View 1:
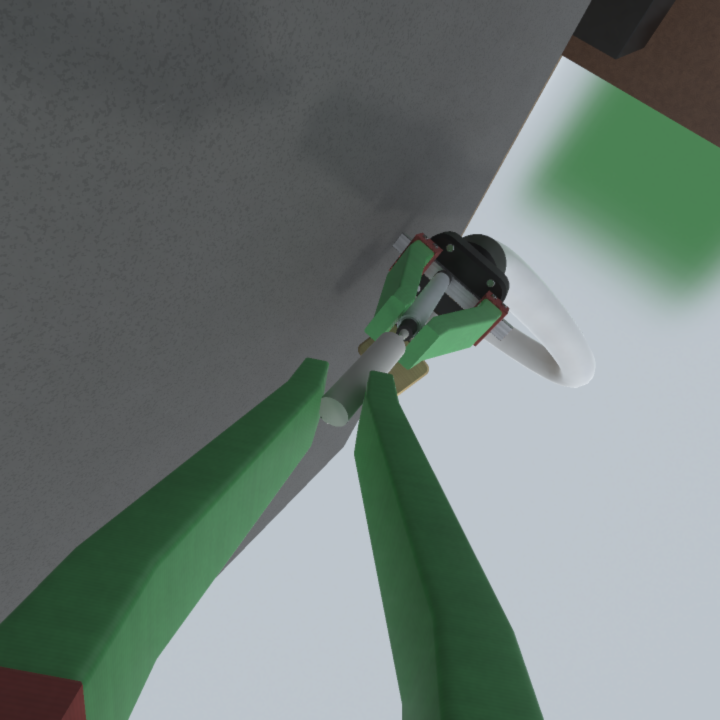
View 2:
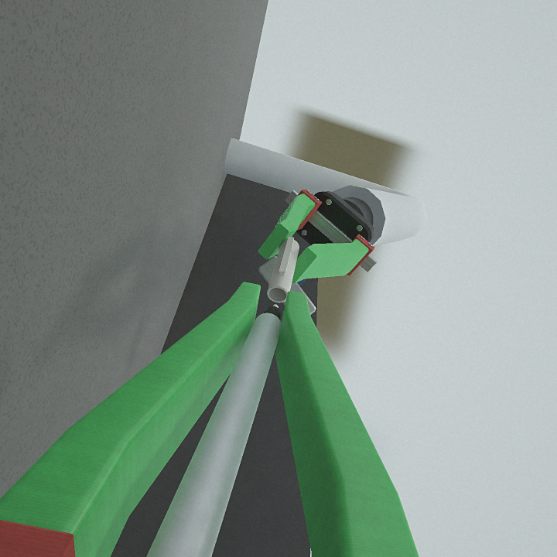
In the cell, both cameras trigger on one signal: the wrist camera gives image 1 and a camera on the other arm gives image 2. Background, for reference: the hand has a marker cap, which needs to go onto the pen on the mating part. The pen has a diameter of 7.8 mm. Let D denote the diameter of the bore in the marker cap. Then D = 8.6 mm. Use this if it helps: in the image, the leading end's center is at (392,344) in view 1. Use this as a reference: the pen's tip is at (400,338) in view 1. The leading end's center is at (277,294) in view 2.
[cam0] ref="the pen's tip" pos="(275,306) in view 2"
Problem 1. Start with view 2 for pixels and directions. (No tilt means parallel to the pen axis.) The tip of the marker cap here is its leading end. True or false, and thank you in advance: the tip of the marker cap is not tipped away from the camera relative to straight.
False
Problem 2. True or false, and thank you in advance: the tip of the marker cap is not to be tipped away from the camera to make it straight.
True
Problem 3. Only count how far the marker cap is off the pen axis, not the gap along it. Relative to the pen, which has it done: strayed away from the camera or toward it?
away
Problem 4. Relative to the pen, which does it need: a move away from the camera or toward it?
toward
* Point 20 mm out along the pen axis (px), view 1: (389,355)
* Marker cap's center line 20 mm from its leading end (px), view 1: (366,373)
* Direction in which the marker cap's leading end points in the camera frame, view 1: [0.46, -0.51, 0.73]
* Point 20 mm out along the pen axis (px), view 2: (282,288)
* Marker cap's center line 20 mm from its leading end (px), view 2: (284,270)
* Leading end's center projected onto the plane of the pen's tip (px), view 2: (269,314)
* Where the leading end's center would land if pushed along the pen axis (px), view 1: (404,327)
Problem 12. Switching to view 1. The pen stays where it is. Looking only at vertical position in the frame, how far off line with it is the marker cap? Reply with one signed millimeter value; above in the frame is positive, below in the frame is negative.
+4.5 mm
